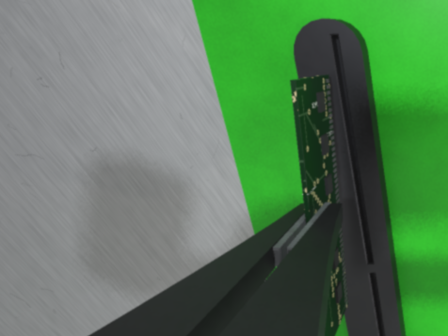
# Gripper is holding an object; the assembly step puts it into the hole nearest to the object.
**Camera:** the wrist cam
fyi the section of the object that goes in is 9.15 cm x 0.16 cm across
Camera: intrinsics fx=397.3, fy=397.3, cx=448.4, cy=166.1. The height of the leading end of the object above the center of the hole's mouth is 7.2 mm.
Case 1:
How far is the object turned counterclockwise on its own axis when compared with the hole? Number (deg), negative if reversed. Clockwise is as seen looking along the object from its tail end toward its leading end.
-4

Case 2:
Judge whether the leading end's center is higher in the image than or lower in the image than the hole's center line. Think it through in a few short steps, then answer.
Leading end at (337, 198), hole at (353, 161)
Gap along the axis ≈ 7.2 mm
Pushed straight in, it lands at (342, 190)
Its miss has a component of 30.0 px down in the image
Scale that way ≈ 2.4 px/mm
Offset = 30.0 / 2.4 = 12.5 mm
Answer: Lower

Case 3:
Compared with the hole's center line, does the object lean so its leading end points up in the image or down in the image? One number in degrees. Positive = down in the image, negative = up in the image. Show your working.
Leading end at (337, 198)
10 mm back along its center line: (329, 208)
If it were straight, that would be at (329, 210)
The difference has a component of 1.9 px up in the image
At about 2.56 px/mm, that's 1.9 / 2.56 = 0.7 mm
Its tail end leans asin(0.7 / 10) = 4° that way, so its leading end points down in the image
Answer: 4
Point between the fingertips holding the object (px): (323, 209)
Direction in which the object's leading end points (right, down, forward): [0.00, -0.27, 0.96]
